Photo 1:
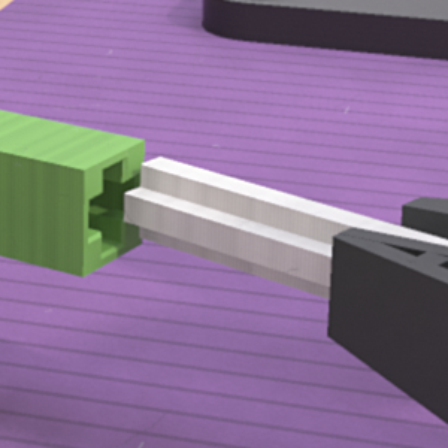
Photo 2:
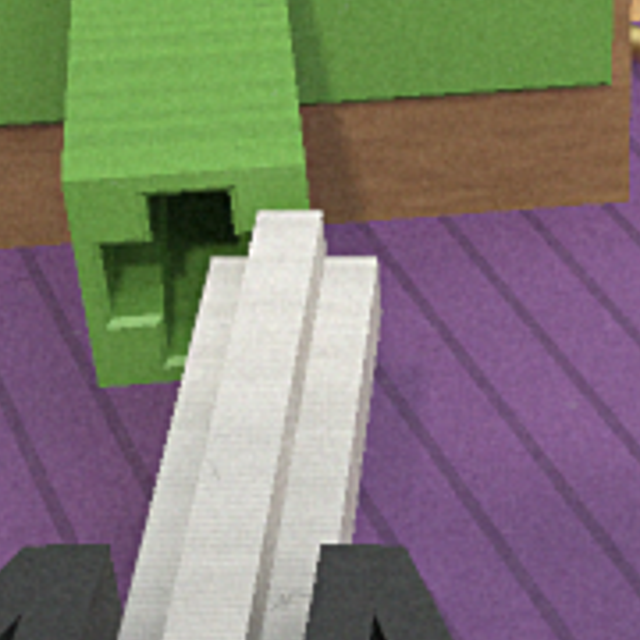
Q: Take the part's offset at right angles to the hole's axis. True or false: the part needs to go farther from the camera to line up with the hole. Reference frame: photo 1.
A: False
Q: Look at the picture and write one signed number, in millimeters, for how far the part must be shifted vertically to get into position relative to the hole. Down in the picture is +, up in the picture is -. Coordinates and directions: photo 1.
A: +2.7 mm
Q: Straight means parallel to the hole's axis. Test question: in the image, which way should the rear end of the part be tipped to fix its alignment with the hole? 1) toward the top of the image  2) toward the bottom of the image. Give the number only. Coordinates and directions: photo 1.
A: 1
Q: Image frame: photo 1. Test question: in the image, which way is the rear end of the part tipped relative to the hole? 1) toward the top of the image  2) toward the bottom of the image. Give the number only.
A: 2
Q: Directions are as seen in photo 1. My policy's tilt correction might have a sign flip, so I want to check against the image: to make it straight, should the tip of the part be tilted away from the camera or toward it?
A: The tip should be tilted toward the camera.
